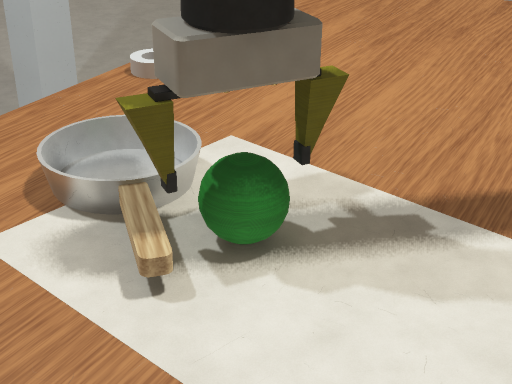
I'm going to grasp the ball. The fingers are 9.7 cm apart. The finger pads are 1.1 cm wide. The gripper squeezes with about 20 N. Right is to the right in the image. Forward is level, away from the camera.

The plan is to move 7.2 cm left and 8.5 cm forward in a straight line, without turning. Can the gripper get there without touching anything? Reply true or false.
true
